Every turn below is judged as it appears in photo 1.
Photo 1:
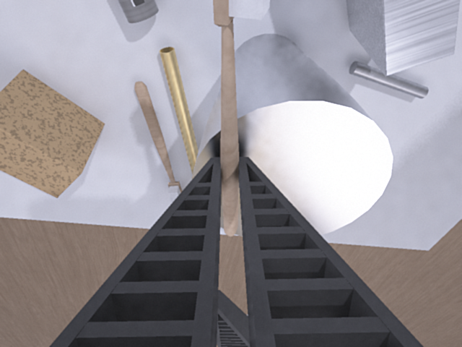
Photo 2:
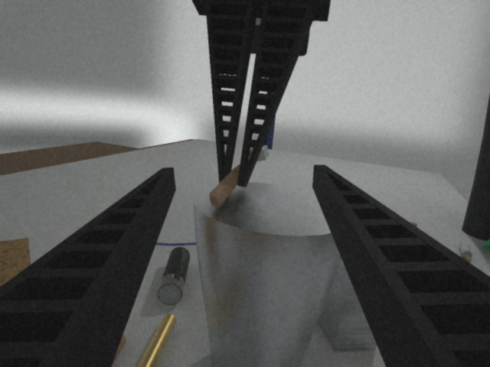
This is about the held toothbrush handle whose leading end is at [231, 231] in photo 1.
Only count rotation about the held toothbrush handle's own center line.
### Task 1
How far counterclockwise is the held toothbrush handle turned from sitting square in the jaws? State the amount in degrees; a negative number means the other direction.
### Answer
-18

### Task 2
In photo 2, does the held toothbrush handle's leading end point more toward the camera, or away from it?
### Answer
toward
